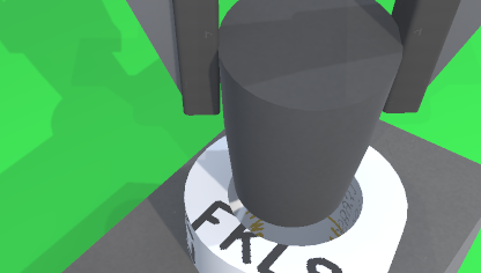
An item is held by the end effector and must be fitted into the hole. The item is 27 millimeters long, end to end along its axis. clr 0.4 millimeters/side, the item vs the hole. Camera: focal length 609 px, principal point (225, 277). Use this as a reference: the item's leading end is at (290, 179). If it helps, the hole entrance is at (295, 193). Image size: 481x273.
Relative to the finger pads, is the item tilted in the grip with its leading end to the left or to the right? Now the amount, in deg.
0°
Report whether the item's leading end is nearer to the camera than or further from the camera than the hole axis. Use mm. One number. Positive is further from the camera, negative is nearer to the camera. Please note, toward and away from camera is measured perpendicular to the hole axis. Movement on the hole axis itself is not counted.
1
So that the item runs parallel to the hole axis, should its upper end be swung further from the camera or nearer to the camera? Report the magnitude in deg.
9° further
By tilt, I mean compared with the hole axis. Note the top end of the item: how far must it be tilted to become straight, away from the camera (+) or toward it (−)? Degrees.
9°
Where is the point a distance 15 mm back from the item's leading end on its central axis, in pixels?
(299, 111)
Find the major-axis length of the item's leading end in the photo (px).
112
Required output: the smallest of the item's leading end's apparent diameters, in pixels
91
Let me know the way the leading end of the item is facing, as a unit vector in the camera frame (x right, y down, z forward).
[0.01, 0.46, 0.89]
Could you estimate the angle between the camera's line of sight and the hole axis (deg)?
44
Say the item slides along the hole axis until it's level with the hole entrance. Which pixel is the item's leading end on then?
(289, 186)
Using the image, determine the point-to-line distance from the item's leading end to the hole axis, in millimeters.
2
